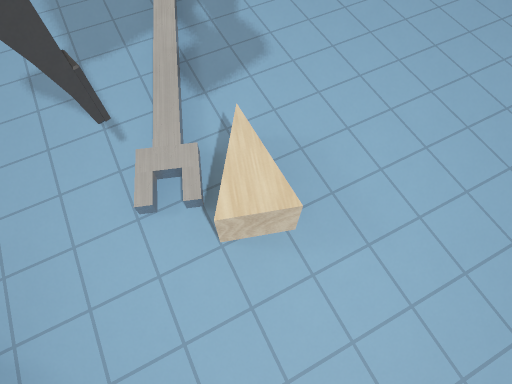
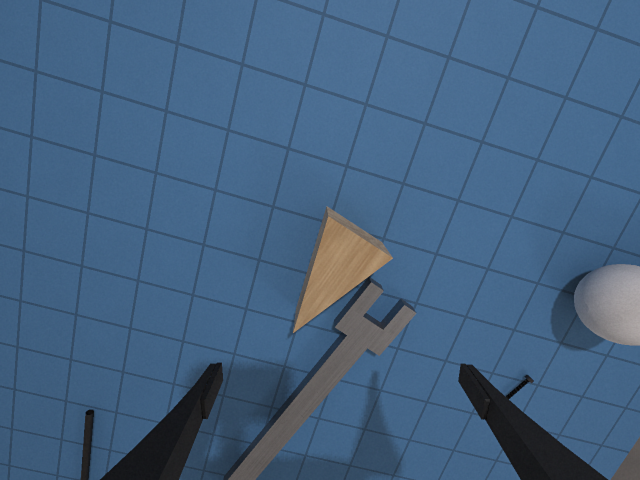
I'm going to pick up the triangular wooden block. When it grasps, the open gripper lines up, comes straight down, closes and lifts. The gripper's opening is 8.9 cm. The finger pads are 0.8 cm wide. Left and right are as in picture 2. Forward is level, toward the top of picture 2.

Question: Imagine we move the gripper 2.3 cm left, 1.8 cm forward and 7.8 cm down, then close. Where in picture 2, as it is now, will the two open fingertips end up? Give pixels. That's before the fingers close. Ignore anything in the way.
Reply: [216, 259] and [368, 261]

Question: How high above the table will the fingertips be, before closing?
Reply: 1.8 cm

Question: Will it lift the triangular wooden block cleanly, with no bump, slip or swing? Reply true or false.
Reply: false
